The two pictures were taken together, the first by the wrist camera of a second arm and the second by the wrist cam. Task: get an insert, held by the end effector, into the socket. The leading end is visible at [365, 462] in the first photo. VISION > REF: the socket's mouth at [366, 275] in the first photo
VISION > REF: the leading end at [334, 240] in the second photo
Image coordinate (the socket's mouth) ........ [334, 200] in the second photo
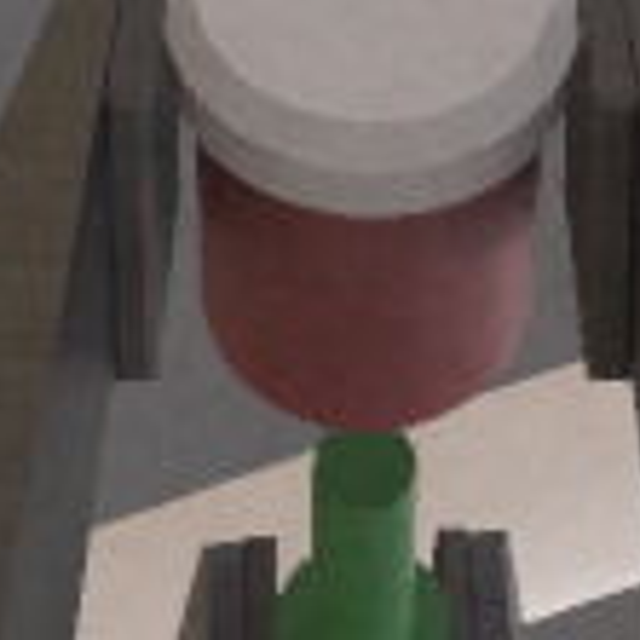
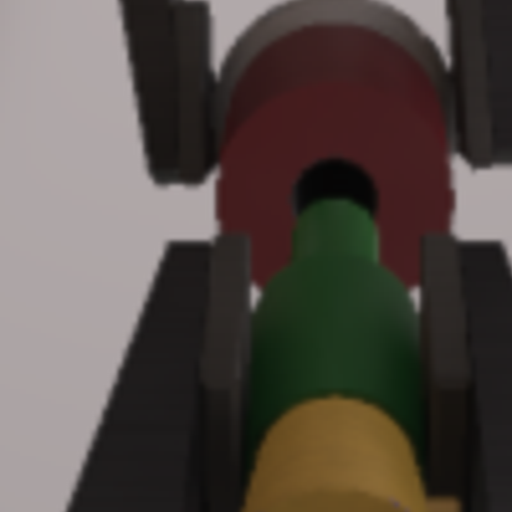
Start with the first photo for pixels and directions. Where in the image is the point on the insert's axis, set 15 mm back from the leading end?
[362, 611]
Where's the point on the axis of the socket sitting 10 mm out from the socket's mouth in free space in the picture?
[364, 386]
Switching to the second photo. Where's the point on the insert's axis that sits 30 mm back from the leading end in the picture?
[335, 435]
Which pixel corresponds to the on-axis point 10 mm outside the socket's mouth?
[334, 248]
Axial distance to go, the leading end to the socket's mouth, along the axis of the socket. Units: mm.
14 mm
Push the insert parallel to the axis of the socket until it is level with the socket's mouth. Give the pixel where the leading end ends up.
[334, 174]
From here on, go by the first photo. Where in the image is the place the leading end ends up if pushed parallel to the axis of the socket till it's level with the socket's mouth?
[368, 308]
